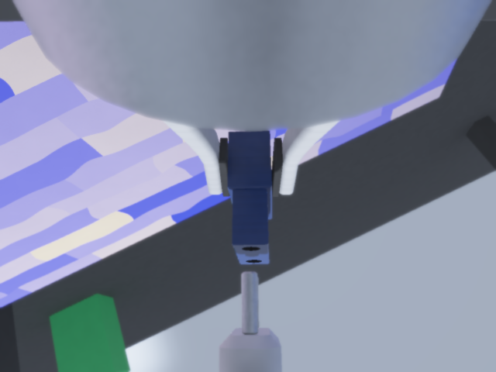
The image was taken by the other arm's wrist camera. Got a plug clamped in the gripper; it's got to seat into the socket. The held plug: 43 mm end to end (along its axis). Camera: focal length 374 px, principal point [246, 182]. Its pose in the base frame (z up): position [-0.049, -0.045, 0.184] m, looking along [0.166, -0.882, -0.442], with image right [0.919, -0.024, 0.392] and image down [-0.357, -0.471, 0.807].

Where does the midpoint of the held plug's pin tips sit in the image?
[250, 274]
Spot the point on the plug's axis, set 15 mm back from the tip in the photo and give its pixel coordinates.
[251, 327]
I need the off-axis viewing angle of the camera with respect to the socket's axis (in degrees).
78
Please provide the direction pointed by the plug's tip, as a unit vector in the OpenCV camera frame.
[-0.01, -0.96, 0.30]
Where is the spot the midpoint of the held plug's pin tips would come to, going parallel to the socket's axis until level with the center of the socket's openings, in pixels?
[250, 251]
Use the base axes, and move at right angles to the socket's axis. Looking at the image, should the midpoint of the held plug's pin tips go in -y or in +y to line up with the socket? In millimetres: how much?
5.9 mm -y
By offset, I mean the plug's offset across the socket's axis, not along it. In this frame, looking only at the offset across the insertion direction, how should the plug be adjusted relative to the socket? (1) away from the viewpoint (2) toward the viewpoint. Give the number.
1
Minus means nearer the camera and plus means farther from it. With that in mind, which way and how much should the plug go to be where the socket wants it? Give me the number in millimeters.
+5.9 mm
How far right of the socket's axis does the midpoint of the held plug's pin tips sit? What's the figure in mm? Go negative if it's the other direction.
-0.7
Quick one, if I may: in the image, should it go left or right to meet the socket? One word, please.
right
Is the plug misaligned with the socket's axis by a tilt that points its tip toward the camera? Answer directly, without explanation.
yes
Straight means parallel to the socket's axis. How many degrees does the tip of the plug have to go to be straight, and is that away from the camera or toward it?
6°, away from the camera
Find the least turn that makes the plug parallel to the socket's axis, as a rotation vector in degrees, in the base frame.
[-5, 0, -2]
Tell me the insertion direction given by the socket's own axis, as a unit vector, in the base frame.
[0.39, 0.09, -0.92]
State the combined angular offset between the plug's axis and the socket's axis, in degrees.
6
